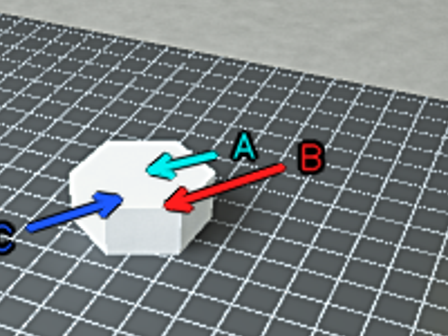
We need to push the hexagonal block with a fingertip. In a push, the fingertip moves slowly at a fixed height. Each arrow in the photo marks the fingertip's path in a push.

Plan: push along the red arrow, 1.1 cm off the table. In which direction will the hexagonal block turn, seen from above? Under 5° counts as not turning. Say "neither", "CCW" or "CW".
CW
